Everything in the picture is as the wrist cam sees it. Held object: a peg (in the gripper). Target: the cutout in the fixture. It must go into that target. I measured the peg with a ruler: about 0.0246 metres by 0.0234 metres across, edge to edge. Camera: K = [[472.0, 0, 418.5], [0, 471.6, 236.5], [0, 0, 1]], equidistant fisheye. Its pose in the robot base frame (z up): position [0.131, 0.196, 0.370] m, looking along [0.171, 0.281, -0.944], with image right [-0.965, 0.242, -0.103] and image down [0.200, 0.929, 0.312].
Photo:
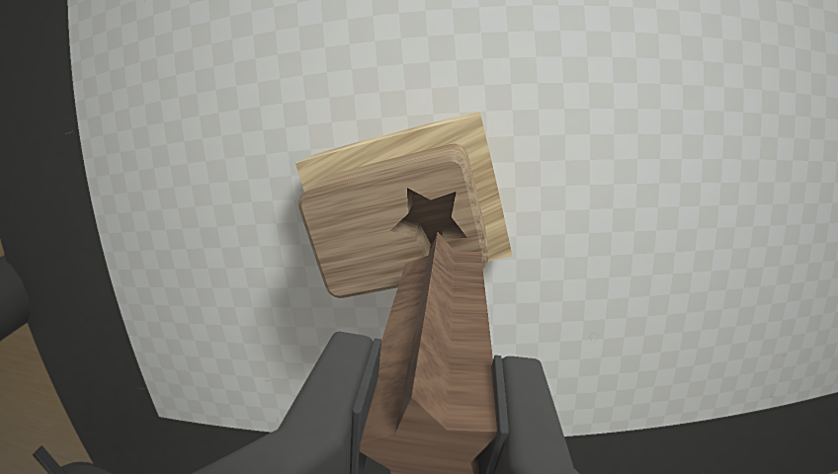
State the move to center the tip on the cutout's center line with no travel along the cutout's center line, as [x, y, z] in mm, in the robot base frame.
[2.0, -15.1, 0.0]

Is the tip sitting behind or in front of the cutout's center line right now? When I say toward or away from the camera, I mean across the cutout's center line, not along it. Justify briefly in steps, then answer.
Tip at (444, 269), cutout at (429, 222)
Gap along the axis ≈ 5.7 mm
Pushed straight in, it lands at (445, 263)
Its miss has a component of 37.1 px away from the viewer
Scale that way ≈ 2.87 px/mm
Offset = 37.1 / 2.87 = 12.9 mm
So: Behind

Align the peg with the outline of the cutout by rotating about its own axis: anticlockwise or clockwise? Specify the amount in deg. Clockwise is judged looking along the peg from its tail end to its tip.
22° anticlockwise

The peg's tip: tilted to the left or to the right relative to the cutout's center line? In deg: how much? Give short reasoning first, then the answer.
Tip at (444, 269)
50 mm back along its center line: (437, 350)
If it were straight, that would be at (433, 352)
The difference has a component of 4.0 px to the right
At about 4.42 px/mm, that's 4.0 / 4.42 = 0.9 mm
Its tail end leans asin(0.9 / 50) = 1° that way, so its tip points to the left
So: 1° left

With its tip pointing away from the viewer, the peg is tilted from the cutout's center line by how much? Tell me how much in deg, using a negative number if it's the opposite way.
+1

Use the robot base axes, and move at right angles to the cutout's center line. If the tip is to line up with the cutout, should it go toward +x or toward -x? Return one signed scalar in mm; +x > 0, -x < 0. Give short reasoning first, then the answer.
Move to the right ≈ -8.0 mm, along [-0.91, 0.41, 0.00]
Move away from the viewer ≈ -13.0 mm, along [0.41, 0.91, 0.00]
x: -8.0 × -0.91 + -13.0 × 0.41 = 2.0 mm
So: +2.0

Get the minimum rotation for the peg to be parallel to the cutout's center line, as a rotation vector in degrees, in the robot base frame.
[0, 1, 0]
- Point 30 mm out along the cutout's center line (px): (419, 253)
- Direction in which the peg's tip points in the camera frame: [0.08, -0.30, 0.95]
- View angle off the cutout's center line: 17°
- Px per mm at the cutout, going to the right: 3.1
